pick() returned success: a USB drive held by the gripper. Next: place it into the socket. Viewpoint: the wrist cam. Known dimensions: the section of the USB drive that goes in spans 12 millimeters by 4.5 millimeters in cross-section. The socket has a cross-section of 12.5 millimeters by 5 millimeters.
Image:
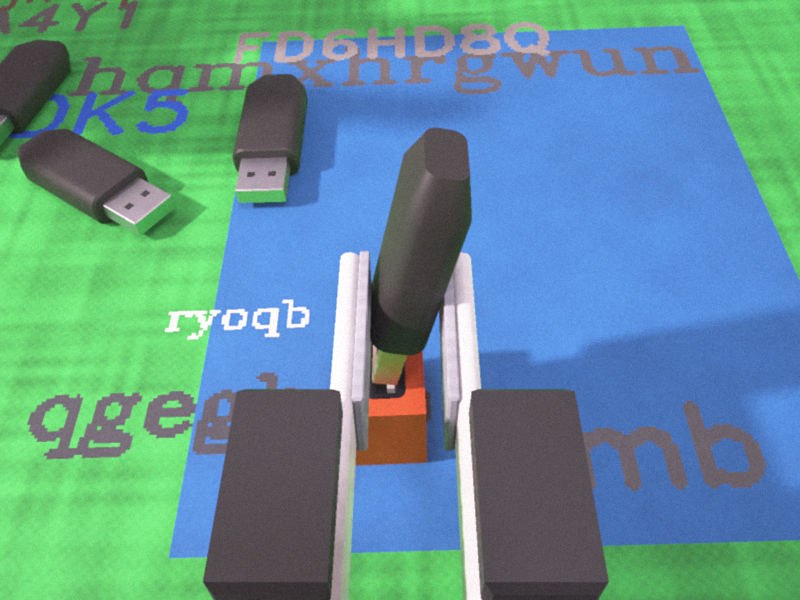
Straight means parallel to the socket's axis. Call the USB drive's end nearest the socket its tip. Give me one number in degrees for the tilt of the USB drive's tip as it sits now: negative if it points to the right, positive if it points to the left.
+13°

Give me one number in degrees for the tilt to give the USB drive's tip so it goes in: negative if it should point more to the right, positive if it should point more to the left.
-13°

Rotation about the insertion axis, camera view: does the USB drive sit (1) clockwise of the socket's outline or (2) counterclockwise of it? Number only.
1

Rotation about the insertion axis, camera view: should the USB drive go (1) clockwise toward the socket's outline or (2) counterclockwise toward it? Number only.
2

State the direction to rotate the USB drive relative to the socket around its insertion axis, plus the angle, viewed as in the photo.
counterclockwise, 2°
